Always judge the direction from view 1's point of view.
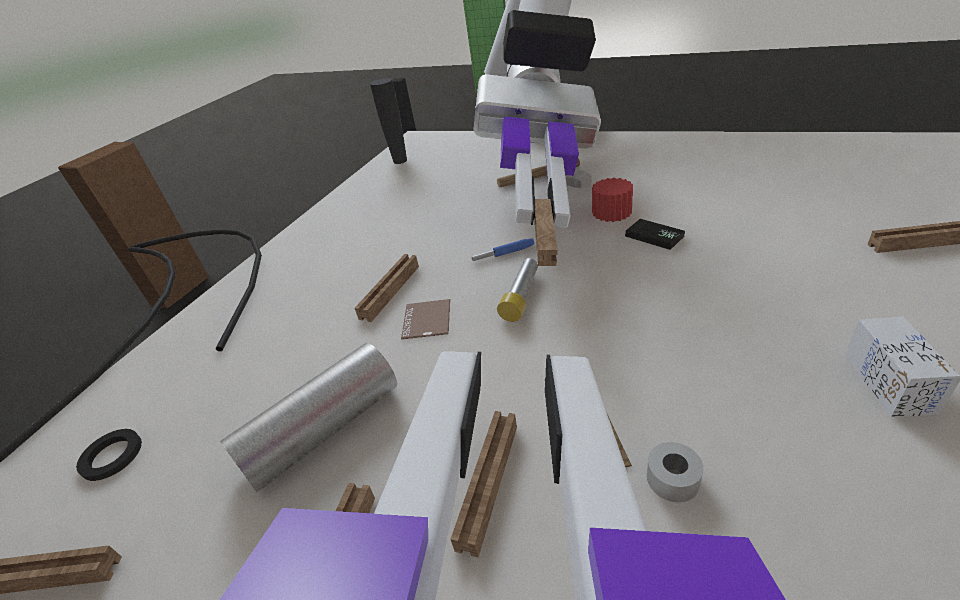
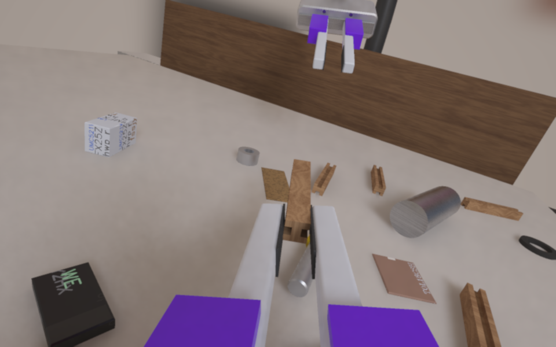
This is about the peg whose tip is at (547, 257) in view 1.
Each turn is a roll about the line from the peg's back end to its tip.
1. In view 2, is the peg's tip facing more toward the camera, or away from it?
away
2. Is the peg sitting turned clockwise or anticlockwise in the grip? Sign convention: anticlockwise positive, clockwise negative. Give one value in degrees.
+7.5
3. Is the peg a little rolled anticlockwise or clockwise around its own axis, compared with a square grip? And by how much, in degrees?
anticlockwise, 7.5 degrees
